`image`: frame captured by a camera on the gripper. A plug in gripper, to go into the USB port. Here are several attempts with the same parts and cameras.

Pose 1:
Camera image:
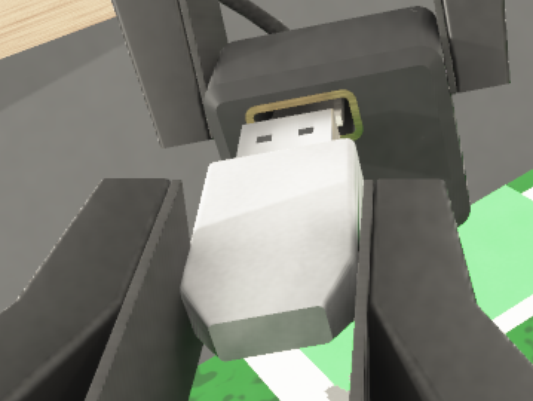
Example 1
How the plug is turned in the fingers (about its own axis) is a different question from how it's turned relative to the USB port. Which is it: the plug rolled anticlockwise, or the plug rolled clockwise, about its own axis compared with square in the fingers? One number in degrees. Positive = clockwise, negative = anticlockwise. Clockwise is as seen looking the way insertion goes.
-10
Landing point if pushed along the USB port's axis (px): (293, 122)
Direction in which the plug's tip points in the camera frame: [-0.07, -0.57, 0.82]

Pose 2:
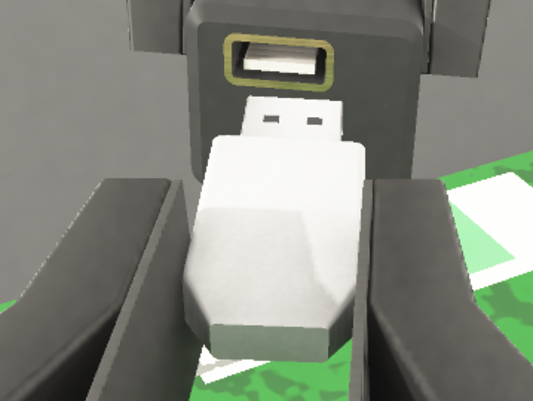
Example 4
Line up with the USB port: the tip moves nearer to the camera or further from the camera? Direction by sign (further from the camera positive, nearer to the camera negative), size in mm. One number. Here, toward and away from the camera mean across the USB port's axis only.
-1
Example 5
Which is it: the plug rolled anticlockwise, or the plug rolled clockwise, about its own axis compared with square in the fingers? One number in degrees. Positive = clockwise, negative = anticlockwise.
4
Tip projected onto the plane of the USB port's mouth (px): (302, 78)
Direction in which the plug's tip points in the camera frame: [-0.05, -0.63, 0.77]
